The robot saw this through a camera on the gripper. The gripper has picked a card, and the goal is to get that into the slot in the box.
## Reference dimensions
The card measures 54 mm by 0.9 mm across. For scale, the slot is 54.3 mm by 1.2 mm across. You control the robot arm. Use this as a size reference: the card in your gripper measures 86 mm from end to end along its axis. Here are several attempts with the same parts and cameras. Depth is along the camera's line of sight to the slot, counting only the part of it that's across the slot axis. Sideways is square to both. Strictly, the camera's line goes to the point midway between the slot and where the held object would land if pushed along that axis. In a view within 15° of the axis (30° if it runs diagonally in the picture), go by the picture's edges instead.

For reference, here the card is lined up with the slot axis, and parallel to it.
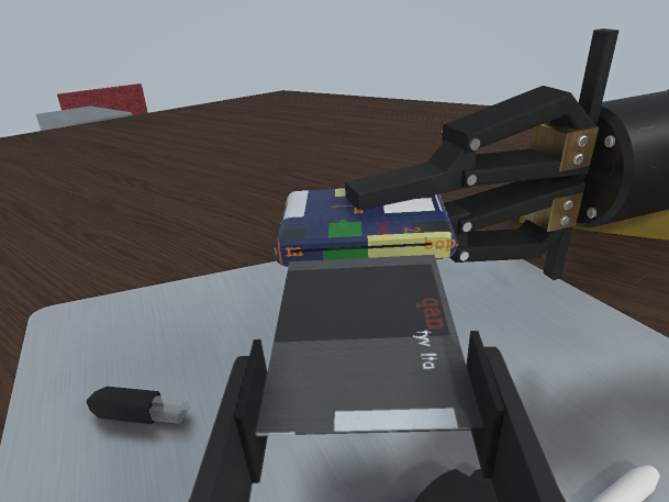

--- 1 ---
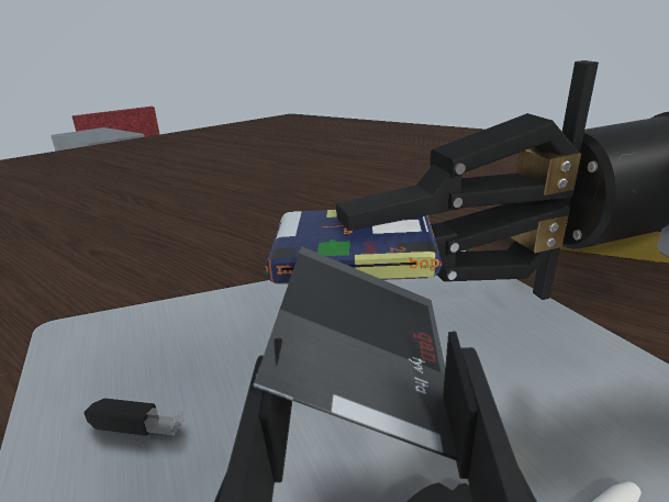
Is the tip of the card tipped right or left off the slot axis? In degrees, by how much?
Right, 1.6 degrees
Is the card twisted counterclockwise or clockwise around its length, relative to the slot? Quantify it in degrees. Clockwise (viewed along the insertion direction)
Clockwise, 26.1 degrees
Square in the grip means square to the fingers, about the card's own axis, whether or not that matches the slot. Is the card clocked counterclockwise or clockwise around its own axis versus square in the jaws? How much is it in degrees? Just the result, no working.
Clockwise, 26.2 degrees

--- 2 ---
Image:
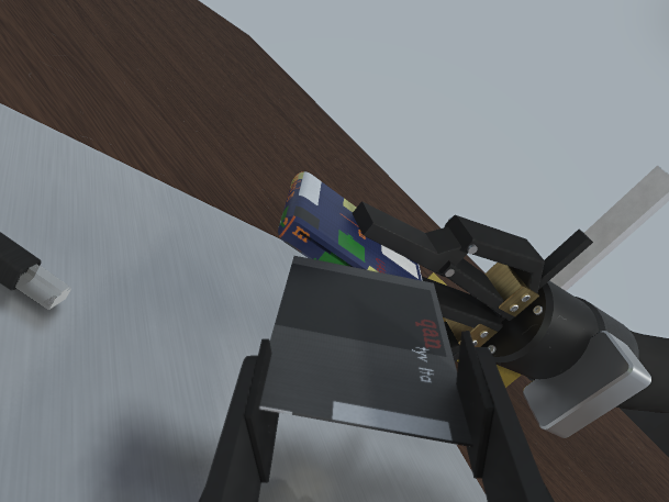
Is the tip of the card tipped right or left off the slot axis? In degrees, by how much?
Right, 0.8 degrees
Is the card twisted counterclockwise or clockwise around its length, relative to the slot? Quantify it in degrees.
Counterclockwise, 25.5 degrees
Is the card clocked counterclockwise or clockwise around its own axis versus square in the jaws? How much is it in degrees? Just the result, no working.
Clockwise, 14.8 degrees

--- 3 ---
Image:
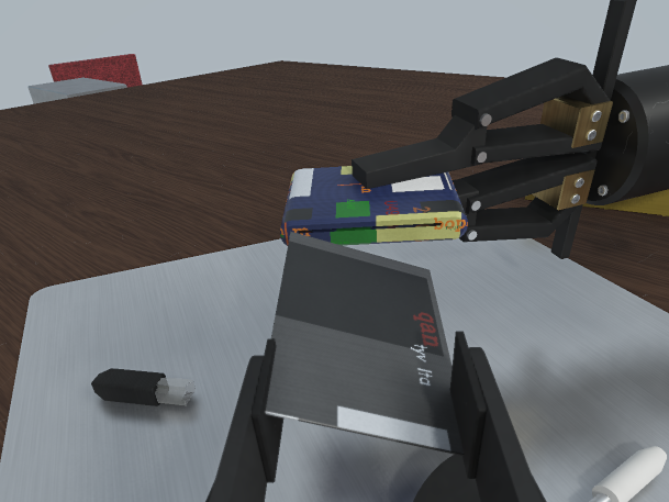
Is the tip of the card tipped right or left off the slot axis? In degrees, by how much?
0.0 degrees
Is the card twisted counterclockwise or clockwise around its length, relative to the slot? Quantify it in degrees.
Clockwise, 20.7 degrees
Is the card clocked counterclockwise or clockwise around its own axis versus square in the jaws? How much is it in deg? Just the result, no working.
Clockwise, 20.7 degrees

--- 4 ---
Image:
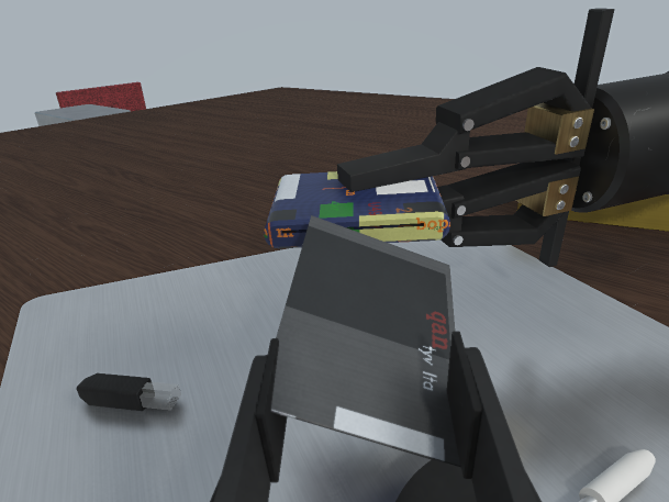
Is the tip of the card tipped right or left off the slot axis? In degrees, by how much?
Right, 6.0 degrees
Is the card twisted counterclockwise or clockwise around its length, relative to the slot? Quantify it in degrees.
Clockwise, 23.1 degrees
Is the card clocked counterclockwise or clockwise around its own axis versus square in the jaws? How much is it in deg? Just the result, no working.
Clockwise, 22.7 degrees

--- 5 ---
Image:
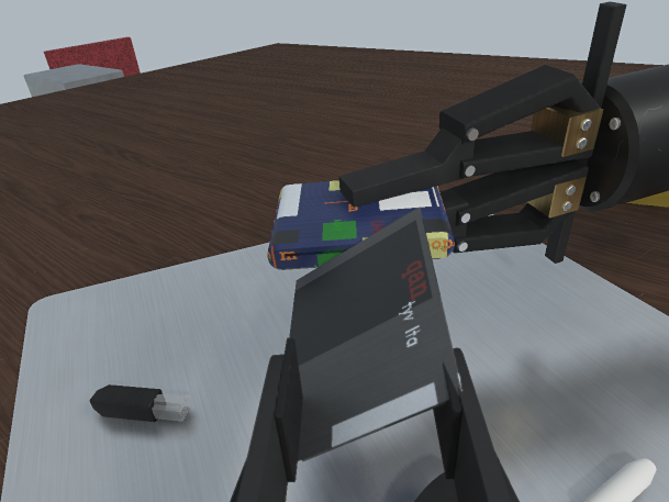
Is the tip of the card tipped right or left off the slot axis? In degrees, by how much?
0.0 degrees
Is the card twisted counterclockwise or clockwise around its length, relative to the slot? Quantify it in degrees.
Counterclockwise, 30.1 degrees
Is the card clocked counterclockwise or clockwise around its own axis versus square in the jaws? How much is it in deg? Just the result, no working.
Counterclockwise, 31.5 degrees

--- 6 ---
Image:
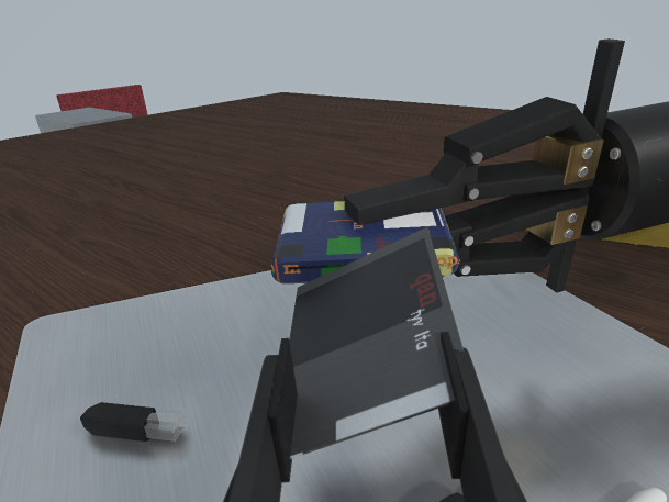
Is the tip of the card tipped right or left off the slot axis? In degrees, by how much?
0.0 degrees
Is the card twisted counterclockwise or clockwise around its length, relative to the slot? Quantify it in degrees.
Counterclockwise, 24.5 degrees
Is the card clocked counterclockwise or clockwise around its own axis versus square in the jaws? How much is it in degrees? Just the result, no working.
Counterclockwise, 24.5 degrees

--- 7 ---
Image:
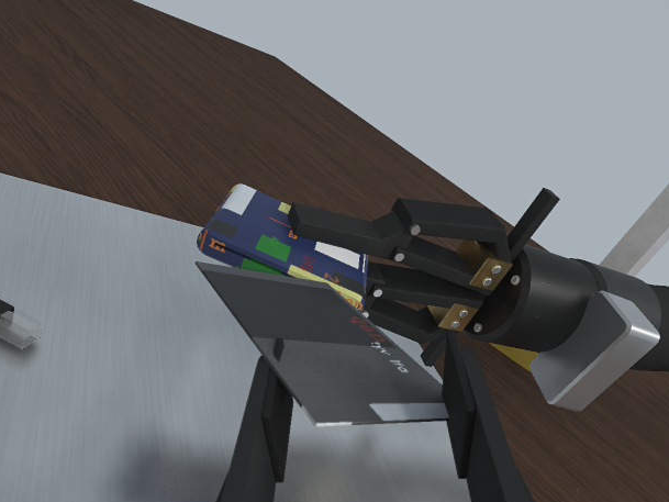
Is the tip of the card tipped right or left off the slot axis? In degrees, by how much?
Left, 31.4 degrees
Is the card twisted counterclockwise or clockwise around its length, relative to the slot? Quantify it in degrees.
Counterclockwise, 0.4 degrees
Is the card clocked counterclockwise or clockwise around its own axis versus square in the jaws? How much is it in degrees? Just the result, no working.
Clockwise, 28.2 degrees
